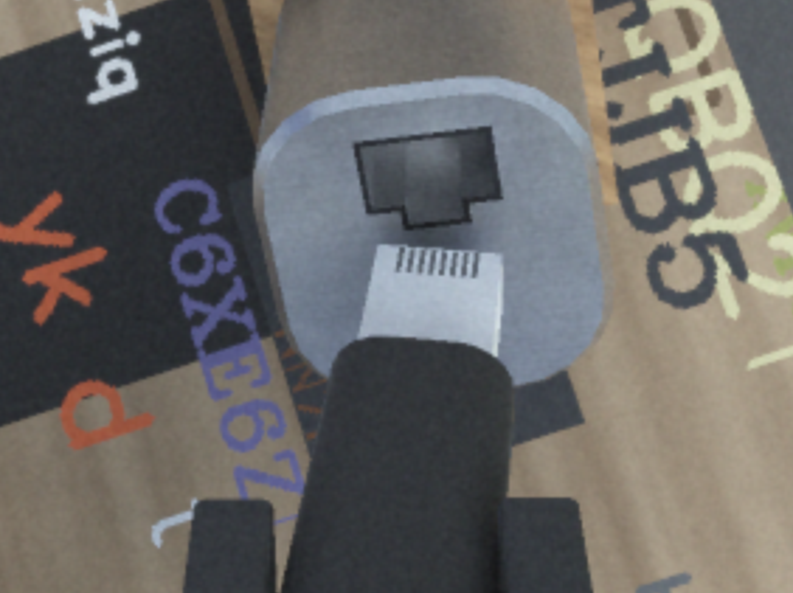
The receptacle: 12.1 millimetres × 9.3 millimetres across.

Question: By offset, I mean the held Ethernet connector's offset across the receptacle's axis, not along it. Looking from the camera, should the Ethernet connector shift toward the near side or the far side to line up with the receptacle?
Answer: Near side

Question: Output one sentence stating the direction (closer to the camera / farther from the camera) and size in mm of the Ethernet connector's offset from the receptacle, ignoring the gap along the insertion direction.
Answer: The Ethernet connector is 8.1 mm farther from the camera.

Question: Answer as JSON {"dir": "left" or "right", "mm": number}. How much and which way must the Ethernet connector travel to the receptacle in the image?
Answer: {"dir": "left", "mm": 1.0}

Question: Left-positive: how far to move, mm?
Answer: 1.0 mm

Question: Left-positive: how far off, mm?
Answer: -1.0 mm

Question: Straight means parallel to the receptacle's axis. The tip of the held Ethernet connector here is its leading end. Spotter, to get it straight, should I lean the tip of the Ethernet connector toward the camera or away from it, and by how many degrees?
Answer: Away from the camera, 2°

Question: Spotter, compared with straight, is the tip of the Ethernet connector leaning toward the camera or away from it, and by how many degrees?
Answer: Toward the camera, 2°

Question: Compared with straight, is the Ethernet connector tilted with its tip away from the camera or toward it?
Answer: It's tilted with its tip toward the camera.

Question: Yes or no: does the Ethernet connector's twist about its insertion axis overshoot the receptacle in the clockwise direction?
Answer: Yes

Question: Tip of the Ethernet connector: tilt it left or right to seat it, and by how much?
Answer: Left by 7°

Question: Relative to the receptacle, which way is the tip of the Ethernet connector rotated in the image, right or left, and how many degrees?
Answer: Right, 7 degrees

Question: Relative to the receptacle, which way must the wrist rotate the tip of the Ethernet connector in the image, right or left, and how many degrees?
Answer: Left, 7 degrees
